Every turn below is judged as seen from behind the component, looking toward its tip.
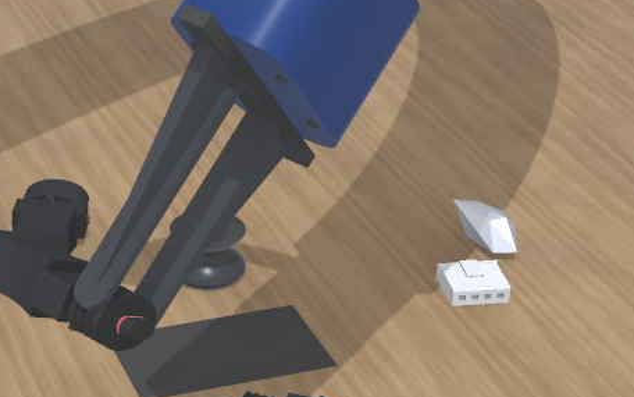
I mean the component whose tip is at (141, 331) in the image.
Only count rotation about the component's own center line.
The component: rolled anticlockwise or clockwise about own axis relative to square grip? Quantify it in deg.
Clockwise, 21 deg

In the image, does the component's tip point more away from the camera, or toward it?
Toward

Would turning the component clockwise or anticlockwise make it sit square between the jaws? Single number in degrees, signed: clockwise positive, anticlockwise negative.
-21
